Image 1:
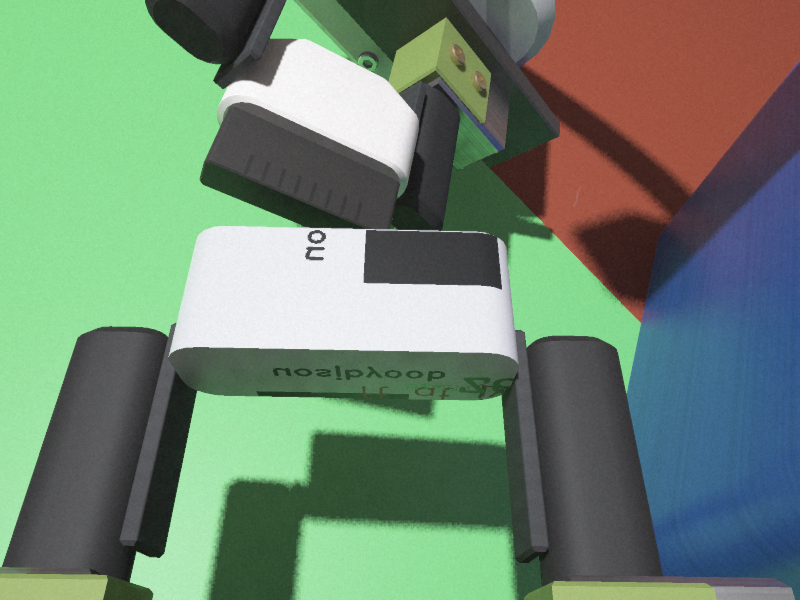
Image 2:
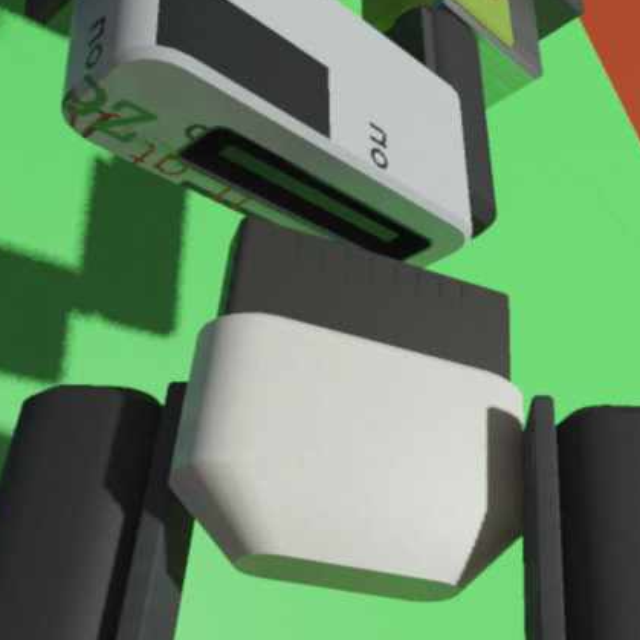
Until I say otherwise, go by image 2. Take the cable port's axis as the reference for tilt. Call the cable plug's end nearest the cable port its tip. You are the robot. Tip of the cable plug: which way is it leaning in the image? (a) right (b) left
a

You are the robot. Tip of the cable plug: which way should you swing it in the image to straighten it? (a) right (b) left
b

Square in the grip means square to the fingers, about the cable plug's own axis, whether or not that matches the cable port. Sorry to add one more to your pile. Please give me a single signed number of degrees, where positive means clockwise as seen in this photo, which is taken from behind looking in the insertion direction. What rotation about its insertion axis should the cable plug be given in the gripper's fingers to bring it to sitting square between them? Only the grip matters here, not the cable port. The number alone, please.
-23

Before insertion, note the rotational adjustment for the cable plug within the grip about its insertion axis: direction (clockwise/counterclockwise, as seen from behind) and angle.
Counterclockwise, 23°

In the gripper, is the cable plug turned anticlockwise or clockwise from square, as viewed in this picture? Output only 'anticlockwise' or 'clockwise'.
clockwise

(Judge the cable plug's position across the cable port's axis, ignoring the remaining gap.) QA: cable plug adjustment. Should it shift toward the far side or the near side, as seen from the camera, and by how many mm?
Near side, 2 mm

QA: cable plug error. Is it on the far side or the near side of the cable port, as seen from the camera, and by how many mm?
Far side, 2 mm

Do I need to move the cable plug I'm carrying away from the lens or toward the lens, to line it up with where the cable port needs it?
I need to move it toward the lens.

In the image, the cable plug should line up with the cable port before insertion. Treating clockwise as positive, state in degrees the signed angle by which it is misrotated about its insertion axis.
-24°

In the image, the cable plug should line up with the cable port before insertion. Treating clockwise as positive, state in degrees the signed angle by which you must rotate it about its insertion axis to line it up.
+24°

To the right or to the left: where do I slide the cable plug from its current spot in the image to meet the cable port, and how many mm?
To the left, 6 mm

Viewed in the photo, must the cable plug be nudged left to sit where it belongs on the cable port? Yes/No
Yes

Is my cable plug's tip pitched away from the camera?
Yes.

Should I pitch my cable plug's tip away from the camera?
No.
